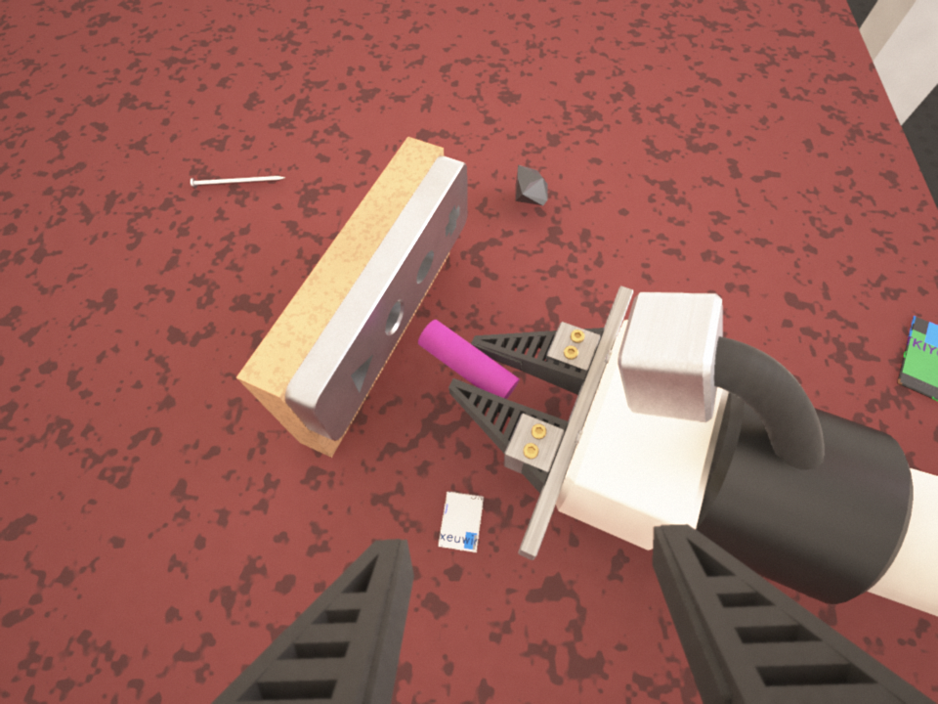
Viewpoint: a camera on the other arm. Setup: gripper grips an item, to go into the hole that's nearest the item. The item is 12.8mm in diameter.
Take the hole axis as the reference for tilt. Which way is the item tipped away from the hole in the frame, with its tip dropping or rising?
rising

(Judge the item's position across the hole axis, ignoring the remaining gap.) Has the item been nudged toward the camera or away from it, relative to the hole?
Away from it

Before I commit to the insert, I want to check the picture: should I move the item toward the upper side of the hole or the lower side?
Move it toward the upper side in the picture.

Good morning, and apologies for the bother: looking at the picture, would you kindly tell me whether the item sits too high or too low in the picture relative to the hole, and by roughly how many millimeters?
Too low, by 0.7 mm

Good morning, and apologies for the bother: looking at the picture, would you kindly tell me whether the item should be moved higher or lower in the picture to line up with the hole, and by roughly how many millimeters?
Higher, by 0.7 mm
